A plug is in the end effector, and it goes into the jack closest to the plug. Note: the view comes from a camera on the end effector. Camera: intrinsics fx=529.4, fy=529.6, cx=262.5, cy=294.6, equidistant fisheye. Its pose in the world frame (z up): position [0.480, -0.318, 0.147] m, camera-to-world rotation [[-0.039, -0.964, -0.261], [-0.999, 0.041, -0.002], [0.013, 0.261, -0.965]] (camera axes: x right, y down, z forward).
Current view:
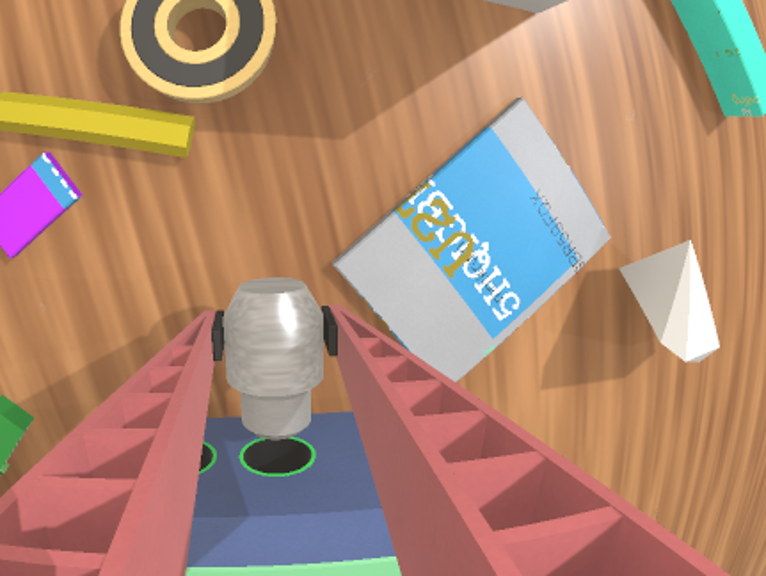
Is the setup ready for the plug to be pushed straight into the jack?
Yes. It's lined up and straight, so guide it straight in.
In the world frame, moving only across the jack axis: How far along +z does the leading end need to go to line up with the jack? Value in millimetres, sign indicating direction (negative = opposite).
0
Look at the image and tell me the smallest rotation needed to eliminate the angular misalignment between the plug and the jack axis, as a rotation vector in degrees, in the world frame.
[0, 0, 0]
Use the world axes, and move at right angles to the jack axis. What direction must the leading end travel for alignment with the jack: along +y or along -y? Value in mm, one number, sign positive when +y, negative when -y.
0
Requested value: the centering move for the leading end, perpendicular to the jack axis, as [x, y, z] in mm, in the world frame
[0.0, 0.1, -0.2]
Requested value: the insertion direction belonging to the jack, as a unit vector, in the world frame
[-1.00, 0.00, 0.00]
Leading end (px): [276, 427]
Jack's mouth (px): [277, 454]
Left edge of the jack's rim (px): [243, 455]
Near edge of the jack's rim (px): [278, 474]
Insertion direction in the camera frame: [0.04, 0.96, 0.26]
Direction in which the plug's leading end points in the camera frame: [0.04, 0.96, 0.26]
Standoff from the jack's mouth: 8 mm
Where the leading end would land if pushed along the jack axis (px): [277, 455]
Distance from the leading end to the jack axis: 0 mm
